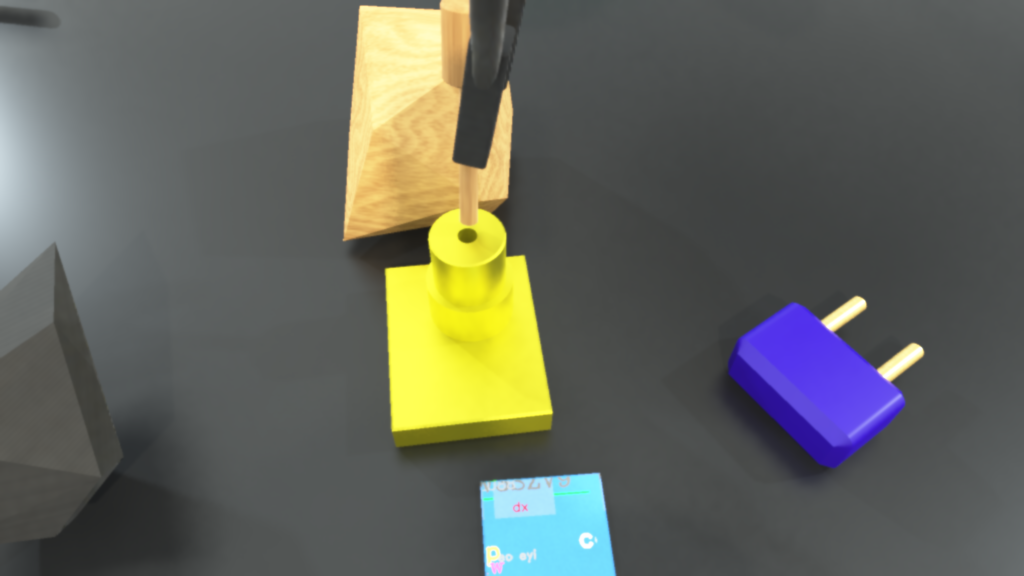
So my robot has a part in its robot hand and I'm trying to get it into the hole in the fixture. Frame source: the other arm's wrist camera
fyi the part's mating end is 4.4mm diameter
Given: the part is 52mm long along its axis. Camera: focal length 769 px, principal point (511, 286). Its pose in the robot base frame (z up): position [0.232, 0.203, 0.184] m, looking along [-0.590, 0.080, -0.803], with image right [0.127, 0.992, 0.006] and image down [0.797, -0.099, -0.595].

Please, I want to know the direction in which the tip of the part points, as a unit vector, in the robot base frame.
[0.27, -0.07, -0.96]
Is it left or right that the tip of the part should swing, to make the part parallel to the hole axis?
Right
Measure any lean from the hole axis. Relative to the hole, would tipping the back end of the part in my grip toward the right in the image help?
No
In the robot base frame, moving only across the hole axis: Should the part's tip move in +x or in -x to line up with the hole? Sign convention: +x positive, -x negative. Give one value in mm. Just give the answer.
2.2
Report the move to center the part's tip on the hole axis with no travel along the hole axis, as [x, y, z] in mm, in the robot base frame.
[2.2, -0.7, 0.0]
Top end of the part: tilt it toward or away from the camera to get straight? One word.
toward
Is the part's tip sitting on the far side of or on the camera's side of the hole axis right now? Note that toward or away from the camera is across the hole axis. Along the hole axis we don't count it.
Far side
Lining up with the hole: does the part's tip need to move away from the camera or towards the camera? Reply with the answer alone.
Towards
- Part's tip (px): (468, 220)
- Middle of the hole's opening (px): (467, 235)
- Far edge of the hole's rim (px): (466, 227)
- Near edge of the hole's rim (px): (467, 243)
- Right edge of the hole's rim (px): (477, 235)
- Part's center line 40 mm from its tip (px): (469, 60)
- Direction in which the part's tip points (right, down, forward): [-0.04, 0.80, 0.60]
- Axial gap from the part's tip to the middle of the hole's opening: 2.8 mm
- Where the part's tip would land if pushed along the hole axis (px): (469, 228)
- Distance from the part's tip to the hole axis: 2.3 mm
